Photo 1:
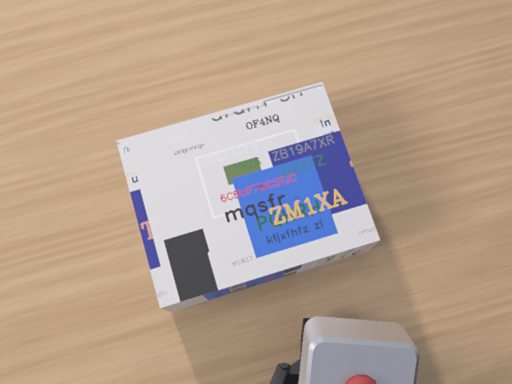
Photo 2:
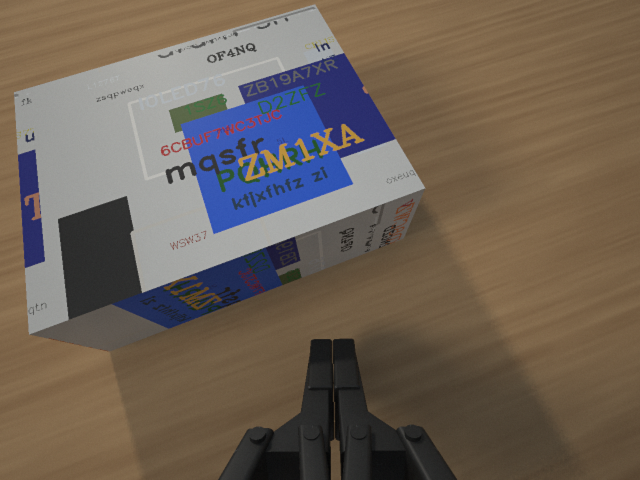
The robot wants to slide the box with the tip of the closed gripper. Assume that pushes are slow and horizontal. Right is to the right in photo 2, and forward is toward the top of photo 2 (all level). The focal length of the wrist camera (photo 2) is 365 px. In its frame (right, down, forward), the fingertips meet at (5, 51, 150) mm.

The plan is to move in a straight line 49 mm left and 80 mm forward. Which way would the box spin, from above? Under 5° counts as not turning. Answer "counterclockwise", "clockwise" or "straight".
straight
